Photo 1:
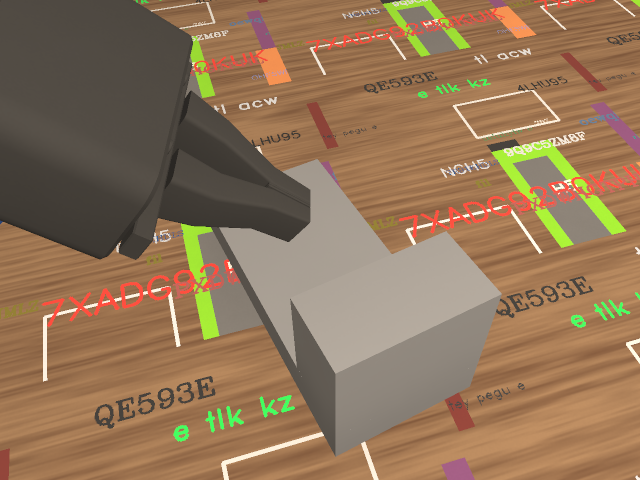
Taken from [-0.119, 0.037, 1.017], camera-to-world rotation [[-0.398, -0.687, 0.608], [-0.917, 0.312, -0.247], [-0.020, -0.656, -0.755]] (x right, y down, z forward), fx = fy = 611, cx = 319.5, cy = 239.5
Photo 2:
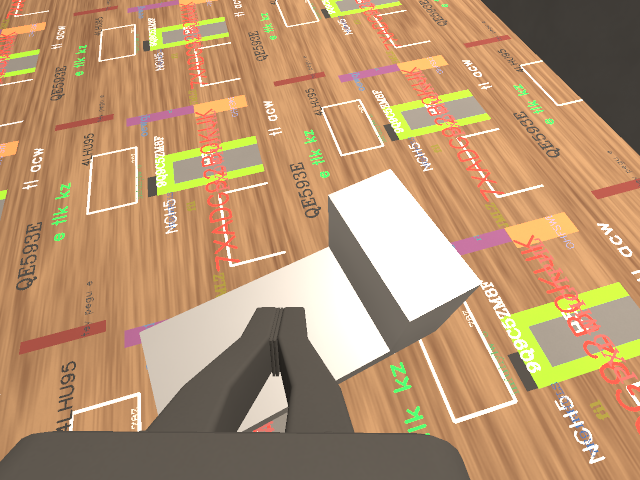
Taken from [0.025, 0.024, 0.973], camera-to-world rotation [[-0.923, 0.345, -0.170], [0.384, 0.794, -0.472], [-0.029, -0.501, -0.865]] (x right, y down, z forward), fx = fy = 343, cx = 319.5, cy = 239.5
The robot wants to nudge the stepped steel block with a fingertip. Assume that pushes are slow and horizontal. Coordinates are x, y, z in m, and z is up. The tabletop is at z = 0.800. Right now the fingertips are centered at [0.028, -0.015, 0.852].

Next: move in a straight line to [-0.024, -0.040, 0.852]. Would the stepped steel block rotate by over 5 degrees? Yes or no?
No

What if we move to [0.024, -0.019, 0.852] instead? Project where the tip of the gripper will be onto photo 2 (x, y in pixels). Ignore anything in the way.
[288, 311]

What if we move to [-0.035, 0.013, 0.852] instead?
[476, 329]

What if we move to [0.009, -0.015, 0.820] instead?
[330, 328]

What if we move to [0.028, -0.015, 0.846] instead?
[283, 328]
